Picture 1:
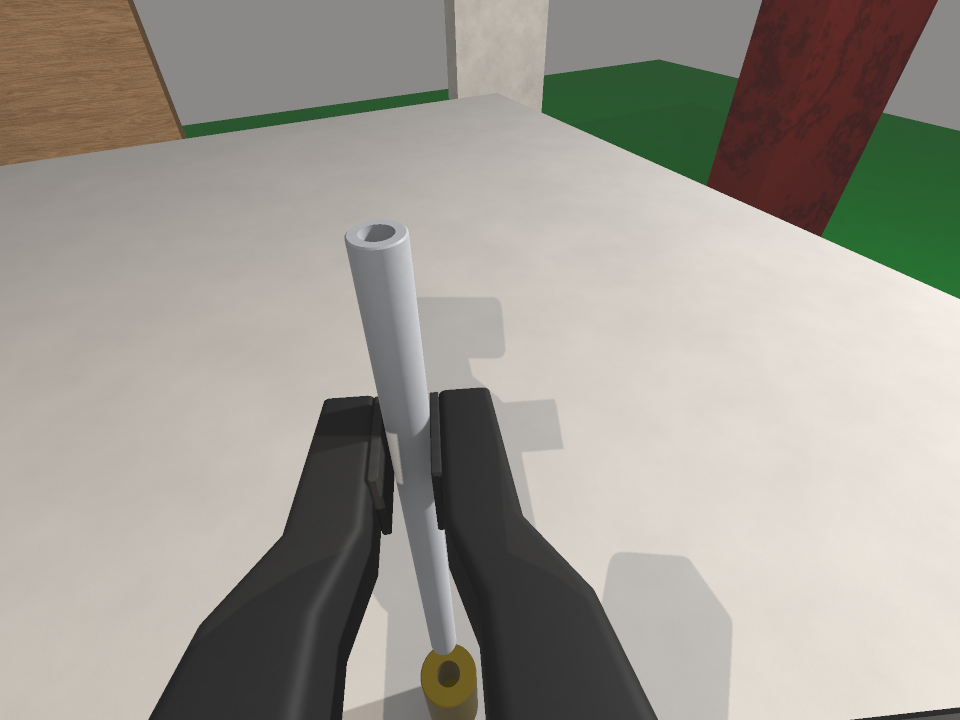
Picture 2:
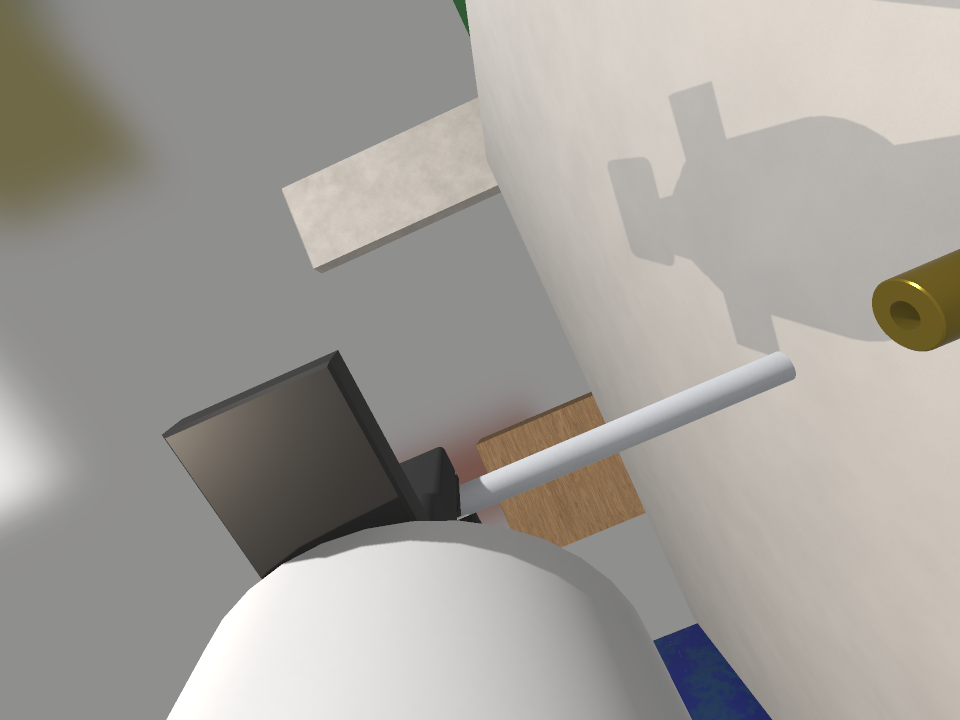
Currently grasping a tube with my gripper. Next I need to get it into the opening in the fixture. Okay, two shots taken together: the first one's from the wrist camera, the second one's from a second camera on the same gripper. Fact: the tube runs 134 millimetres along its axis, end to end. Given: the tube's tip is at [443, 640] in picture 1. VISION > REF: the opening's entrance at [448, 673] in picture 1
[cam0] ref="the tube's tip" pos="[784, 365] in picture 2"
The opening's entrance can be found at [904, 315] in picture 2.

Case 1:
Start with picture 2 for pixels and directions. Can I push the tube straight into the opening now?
Yes. It's lined up and straight, so guide it straight in.
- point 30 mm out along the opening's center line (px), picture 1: [443, 641]
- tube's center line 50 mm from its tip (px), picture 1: [430, 562]
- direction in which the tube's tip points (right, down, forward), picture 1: [0.02, 0.75, 0.66]
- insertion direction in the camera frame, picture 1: [0.02, 0.75, 0.66]
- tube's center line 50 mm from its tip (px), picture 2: [596, 444]
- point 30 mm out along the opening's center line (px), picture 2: [787, 364]
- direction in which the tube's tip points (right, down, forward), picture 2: [0.92, -0.40, -0.05]
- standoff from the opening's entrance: 30.8 mm
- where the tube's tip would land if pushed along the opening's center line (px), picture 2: [904, 315]
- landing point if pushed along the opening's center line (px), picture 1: [448, 673]
